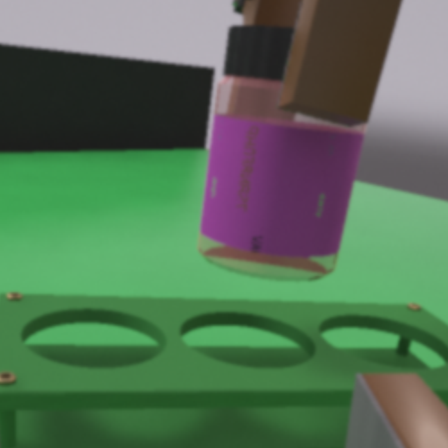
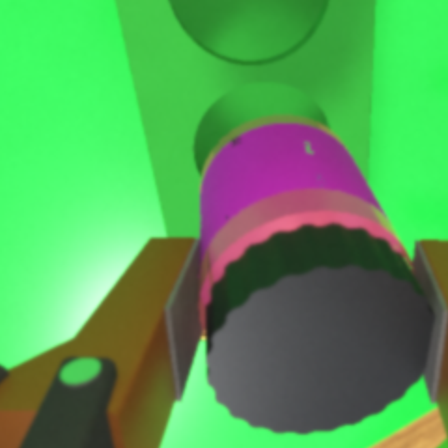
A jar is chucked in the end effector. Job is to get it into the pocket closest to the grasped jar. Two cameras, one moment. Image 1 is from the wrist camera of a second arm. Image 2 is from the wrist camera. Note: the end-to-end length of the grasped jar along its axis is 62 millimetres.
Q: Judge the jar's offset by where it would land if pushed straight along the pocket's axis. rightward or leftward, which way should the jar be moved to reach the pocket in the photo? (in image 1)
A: leftward

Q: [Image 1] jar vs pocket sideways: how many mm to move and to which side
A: 1.6 mm, left
